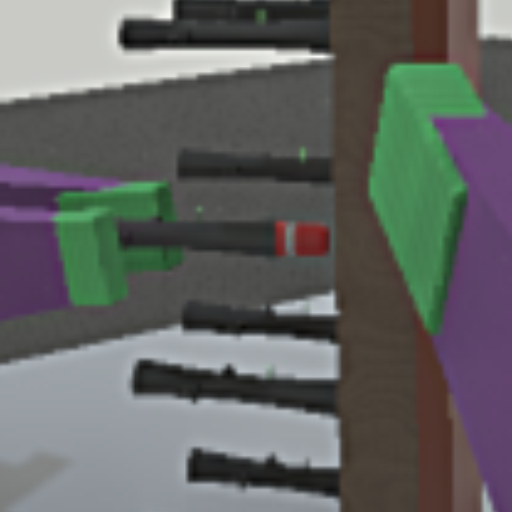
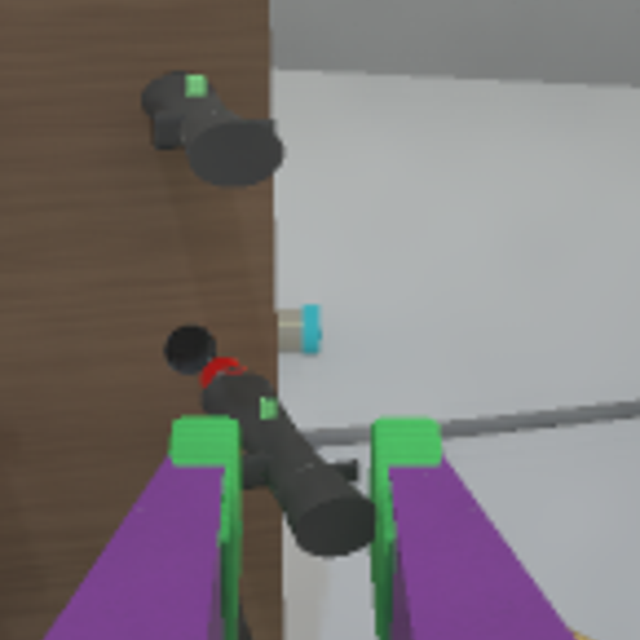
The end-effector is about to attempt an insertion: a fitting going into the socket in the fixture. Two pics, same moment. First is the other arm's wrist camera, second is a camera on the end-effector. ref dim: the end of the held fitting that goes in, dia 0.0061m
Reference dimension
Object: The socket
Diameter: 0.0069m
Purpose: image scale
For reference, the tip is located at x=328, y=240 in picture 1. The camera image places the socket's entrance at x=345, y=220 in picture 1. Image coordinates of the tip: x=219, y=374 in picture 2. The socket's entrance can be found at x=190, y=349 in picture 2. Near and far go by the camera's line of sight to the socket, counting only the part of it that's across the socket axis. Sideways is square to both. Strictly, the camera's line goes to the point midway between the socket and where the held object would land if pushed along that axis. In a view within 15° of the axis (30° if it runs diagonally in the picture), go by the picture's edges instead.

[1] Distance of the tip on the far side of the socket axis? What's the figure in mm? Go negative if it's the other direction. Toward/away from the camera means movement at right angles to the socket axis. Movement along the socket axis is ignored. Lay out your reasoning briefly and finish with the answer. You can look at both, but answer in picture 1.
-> Picture 1: tip at x=328, y=240, socket at x=345, y=220
Picture 2: tip at x=219, y=374, socket at x=190, y=349
Let g be the gap along the axis, d the offset away from picture 1's camera, and s the offset downward in picture 1
s ≈ 3.9 mm
In picture 1 it looks 2.9 mm out along the axis: 0.99 g - 0.15 d = 2.9
In picture 2 it looks 2.1 mm across the axis (right is positive): -0.99 d - 0.12 s = 2.1
Solving: g = 2.5 mm, d = -2.6 mm
So: -2.6

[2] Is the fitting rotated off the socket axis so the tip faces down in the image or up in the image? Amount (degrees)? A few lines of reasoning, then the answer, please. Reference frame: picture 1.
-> Tip at x=328, y=240
30 mm back along its center line: x=167, y=234
If it were straight, that would be at x=170, y=230
The difference has a component of 4.3 px down in the image
At about 5.24 px/mm, that's 4.3 / 5.24 = 0.8 mm
Its back end leans asin(0.8 / 30) = 2° that way, so its tip points up in the image
So: 2 degrees up

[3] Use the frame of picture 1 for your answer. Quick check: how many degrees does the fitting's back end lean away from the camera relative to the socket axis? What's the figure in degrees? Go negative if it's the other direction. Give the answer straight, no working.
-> -4

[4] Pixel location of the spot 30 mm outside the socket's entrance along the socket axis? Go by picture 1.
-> x=187, y=211

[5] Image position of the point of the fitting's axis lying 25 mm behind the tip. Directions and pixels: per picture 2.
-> x=270, y=439

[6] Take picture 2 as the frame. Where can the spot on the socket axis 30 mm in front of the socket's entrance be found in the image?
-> x=228, y=427

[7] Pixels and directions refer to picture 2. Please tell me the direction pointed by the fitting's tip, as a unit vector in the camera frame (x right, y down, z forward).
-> [-0.30, -0.31, 0.90]

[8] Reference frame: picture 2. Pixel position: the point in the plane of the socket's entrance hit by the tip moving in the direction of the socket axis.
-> x=216, y=368

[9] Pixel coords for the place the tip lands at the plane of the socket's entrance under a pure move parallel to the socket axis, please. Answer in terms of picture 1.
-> x=342, y=241

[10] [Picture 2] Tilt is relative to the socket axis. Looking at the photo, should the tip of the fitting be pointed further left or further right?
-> It should be pointed further right.

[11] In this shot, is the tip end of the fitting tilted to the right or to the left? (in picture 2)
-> It's tilted to the left.
